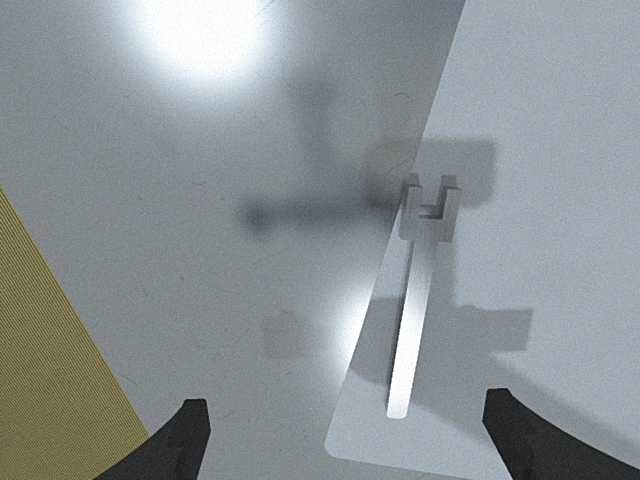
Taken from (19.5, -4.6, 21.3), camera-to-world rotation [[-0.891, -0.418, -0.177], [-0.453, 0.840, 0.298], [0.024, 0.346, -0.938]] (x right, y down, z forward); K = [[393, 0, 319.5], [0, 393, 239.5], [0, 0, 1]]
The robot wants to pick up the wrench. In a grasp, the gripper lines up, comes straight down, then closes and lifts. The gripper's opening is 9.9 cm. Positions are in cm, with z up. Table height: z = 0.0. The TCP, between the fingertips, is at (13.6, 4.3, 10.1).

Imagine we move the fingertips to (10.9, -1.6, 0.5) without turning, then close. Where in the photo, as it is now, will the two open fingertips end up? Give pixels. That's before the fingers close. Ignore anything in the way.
(336, 224) and (512, 218)

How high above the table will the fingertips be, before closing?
0.5 cm

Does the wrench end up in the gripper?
Yes.

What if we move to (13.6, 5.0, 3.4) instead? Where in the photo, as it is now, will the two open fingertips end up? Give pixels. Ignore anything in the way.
(235, 326) and (423, 320)

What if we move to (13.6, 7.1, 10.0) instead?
(183, 464) and (440, 454)

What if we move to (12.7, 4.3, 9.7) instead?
(234, 413) and (497, 404)

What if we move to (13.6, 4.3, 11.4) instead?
(200, 443) and (499, 432)

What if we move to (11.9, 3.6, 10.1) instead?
(259, 416) and (532, 406)

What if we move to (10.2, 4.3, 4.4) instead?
(299, 352) and (492, 346)

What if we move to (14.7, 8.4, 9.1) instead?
(152, 457) and (394, 448)
